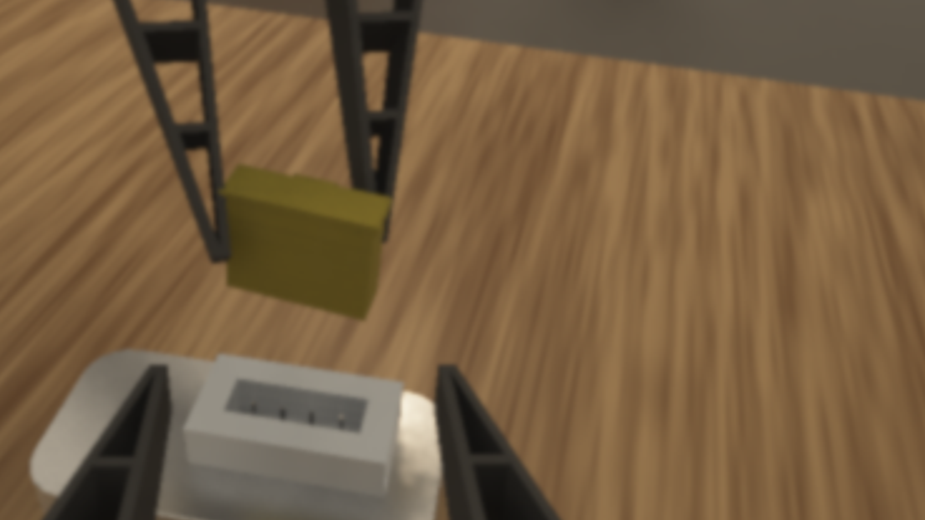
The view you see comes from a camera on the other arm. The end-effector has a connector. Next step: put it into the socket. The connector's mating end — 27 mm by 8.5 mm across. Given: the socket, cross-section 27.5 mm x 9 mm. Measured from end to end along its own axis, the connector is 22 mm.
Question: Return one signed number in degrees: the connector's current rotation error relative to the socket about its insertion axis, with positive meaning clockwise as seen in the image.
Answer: 5
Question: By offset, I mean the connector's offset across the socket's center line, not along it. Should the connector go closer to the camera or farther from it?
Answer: Closer
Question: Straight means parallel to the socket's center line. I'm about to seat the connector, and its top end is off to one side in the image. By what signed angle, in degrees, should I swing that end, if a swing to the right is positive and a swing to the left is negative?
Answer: -3°
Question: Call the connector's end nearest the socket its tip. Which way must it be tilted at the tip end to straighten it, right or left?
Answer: right
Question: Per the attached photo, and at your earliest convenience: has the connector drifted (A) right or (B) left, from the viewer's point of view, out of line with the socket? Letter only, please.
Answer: A
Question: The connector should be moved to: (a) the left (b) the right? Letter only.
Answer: a
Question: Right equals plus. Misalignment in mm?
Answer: 2 mm
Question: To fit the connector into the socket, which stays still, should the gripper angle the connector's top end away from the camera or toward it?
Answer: Angle the top end 3 degrees away from the camera.
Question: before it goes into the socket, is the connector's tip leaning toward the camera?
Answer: no
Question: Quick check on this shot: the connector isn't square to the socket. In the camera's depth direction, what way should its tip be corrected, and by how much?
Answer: Toward the camera, 3°
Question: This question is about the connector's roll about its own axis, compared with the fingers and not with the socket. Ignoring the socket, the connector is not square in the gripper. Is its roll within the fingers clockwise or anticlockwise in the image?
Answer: Clockwise
